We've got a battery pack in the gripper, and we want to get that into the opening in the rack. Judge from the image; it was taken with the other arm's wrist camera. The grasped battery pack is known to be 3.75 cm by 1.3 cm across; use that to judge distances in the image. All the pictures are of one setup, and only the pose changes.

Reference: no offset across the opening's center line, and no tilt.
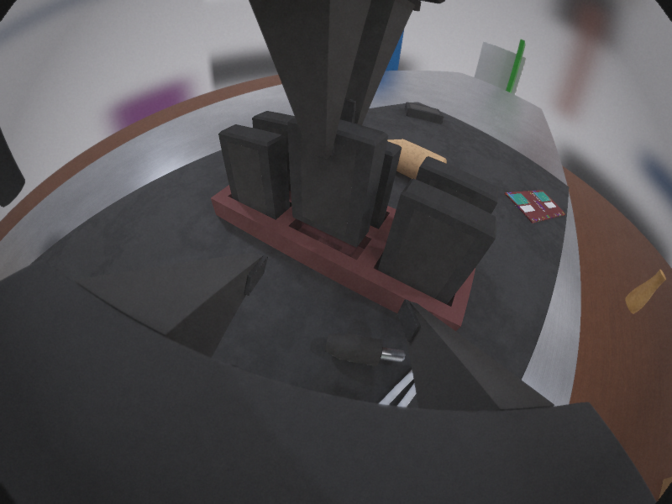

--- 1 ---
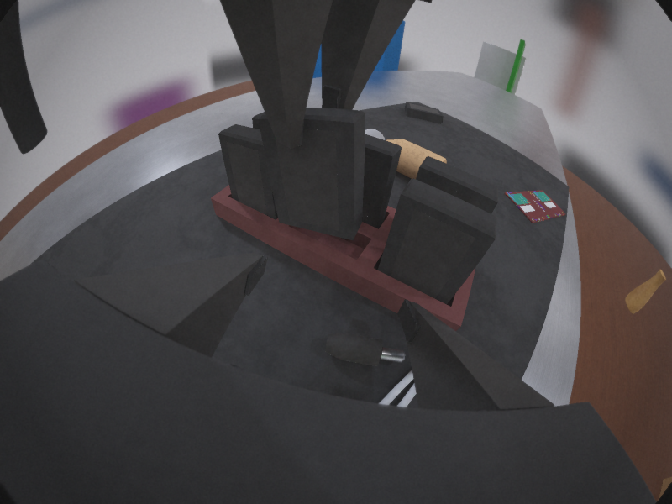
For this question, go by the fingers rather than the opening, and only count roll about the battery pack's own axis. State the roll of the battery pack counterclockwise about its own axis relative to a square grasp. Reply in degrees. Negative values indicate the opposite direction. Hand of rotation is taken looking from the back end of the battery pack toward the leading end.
19.0
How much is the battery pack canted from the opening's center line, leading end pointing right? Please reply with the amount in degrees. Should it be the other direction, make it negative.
5.5
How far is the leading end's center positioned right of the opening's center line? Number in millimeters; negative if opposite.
-4.8
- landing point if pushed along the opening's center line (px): (319, 239)
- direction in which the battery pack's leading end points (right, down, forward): [0.03, 0.69, 0.72]

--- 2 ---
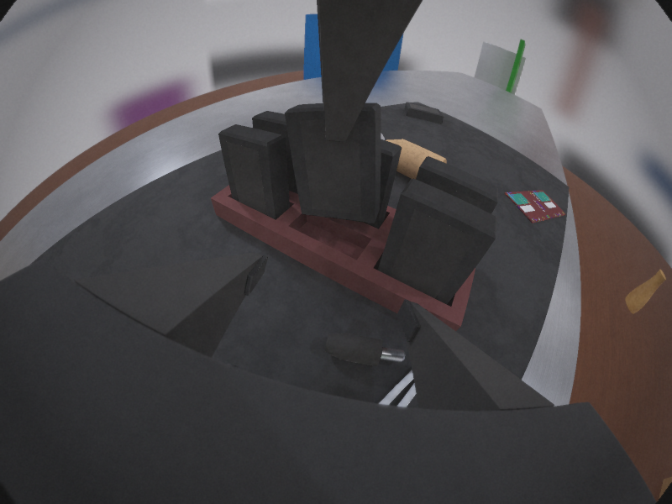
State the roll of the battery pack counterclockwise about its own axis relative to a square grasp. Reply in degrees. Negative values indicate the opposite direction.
-21.7
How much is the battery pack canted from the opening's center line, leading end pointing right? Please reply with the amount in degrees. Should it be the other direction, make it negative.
8.2
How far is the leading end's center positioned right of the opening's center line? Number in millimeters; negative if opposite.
5.0
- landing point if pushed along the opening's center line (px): (339, 227)
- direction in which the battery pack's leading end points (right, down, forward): [0.07, 0.74, 0.67]
